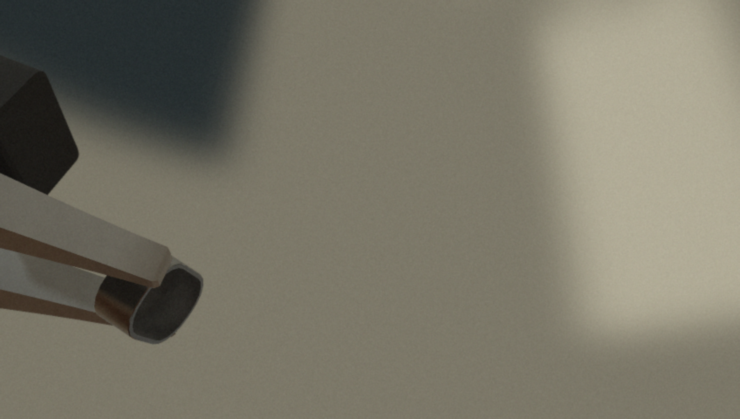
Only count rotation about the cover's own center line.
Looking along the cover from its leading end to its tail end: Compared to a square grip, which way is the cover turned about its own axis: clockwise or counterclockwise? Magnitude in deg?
17° counterclockwise
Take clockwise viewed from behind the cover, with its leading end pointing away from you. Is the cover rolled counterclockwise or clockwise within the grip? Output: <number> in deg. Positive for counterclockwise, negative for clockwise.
-17
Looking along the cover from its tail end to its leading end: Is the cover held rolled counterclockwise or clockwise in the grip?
clockwise
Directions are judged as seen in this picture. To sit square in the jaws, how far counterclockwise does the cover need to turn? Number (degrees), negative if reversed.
-17
